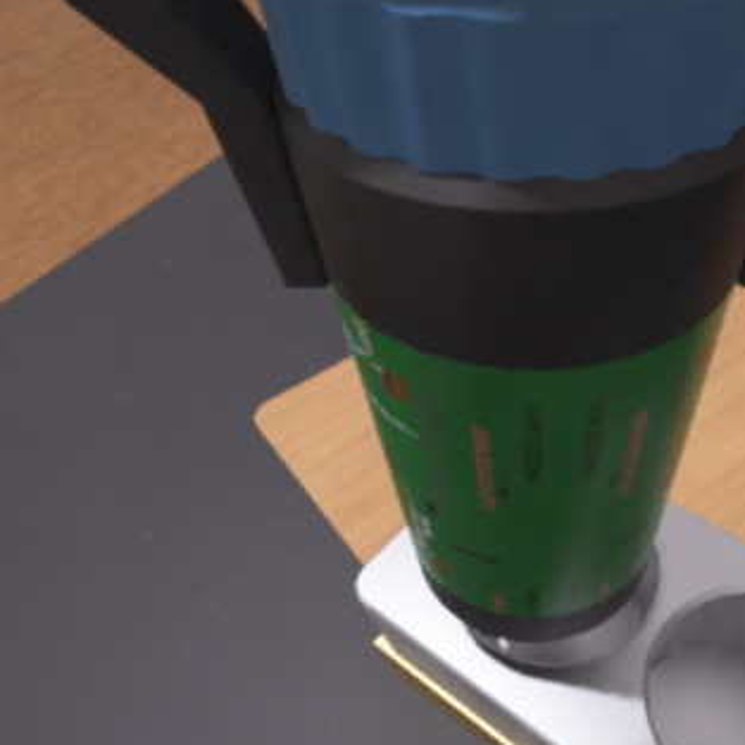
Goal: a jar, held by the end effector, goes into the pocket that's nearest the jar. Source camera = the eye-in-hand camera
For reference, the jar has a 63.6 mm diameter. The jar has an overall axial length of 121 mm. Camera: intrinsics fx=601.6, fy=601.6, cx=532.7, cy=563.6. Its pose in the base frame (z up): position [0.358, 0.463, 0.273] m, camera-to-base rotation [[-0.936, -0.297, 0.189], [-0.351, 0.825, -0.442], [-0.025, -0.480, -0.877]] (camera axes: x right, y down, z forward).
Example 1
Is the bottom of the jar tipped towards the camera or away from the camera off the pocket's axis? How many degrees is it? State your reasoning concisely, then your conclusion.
Bottom at (533, 540)
50 mm back along its center line: (533, 406)
If it were straight, that would be at (526, 414)
The difference has a component of 7.8 px away from the camera
At about 3.67 px/mm, that's 7.8 / 3.67 = 2.1 mm
Its rear end leans asin(2.1 / 50) = 2° that way, so its bottom points towards the camera
=> towards, 2 degrees
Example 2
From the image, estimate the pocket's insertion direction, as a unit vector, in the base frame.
[0.00, 0.00, -1.00]
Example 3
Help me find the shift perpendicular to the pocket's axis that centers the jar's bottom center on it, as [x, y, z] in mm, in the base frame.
[-4.3, -6.7, 0.0]
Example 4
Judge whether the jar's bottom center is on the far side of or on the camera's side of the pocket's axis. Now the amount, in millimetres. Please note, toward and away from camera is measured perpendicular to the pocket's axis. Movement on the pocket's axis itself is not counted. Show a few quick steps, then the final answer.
Bottom at (533, 540), pocket at (555, 560)
Gap along the axis ≈ 20.3 mm
Pushed straight in, it lands at (534, 574)
Its miss has a component of 13.4 px towards the camera
Scale that way ≈ 2.85 px/mm
Offset = 13.4 / 2.85 = 4.7 mm
=> camera's side, 4.7 mm
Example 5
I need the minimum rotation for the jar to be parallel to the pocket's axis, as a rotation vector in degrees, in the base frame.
[-3, 0, 0]
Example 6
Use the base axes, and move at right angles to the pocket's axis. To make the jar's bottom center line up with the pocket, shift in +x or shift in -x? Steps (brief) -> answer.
Move right ≈ 6.4 mm, along [-0.93, -0.36, 0.00]
Move away from the camera ≈ 4.7 mm, along [0.36, -0.93, 0.00]
x: 6.4 × -0.93 + 4.7 × 0.36 = -4.3 mm
=> -x
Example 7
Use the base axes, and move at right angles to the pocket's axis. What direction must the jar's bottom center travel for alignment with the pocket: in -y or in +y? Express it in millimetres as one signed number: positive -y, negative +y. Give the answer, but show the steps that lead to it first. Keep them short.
Move right ≈ 6.4 mm, along [-0.93, -0.36, 0.00]
Move away from the camera ≈ 4.7 mm, along [0.36, -0.93, 0.00]
y: 6.4 × -0.36 + 4.7 × -0.93 = -6.7 mm
=> 6.7
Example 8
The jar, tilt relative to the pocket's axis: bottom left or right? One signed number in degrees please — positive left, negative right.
1
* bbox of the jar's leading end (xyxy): [425, 458, 640, 638]
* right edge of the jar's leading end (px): (640, 539)
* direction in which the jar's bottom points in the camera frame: [0.00, 0.52, 0.86]
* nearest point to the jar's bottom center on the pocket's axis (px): (555, 525)
